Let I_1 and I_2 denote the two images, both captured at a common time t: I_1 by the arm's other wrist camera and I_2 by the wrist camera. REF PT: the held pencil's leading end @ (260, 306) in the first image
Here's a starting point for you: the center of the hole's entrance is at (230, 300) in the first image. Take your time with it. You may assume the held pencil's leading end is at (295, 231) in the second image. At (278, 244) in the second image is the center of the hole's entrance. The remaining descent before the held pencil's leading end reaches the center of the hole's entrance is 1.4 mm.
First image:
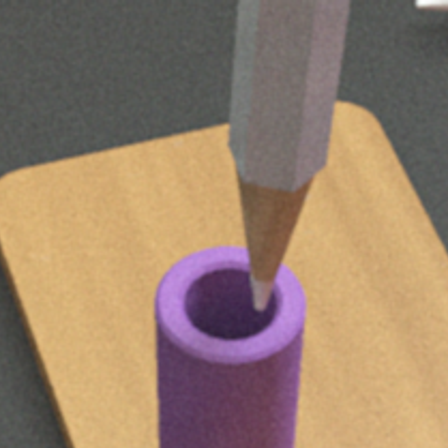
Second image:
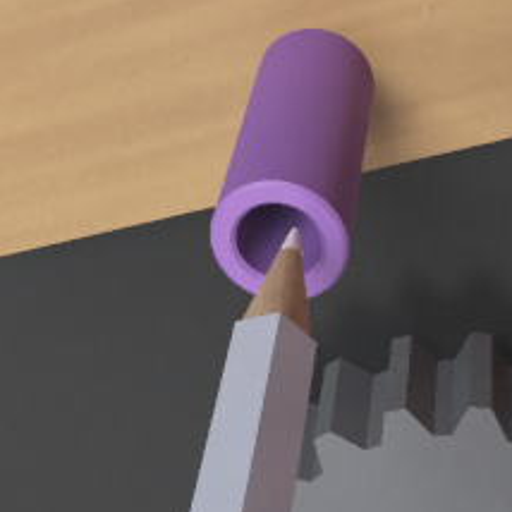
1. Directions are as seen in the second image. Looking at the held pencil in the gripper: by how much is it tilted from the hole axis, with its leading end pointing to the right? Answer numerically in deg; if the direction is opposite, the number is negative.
-1
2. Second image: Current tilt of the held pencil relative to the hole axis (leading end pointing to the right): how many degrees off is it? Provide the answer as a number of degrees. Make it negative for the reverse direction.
-1
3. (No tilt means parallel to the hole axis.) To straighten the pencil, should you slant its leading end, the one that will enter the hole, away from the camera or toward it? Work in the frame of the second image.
toward
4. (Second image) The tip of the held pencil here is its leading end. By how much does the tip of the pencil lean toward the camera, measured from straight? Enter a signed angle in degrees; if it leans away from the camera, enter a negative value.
-2°
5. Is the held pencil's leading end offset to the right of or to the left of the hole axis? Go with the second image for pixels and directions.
Right
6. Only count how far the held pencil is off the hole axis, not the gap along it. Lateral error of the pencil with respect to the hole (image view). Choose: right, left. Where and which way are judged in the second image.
Right
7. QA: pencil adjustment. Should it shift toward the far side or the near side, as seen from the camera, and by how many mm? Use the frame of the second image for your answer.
Far side, 3 mm
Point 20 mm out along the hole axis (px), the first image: (235, 124)
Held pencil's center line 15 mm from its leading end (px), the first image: (274, 180)
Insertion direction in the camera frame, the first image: [-0.05, 0.51, 0.86]
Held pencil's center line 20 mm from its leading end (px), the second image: (268, 371)
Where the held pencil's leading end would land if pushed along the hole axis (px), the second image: (297, 222)
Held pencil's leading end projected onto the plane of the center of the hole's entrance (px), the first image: (259, 317)
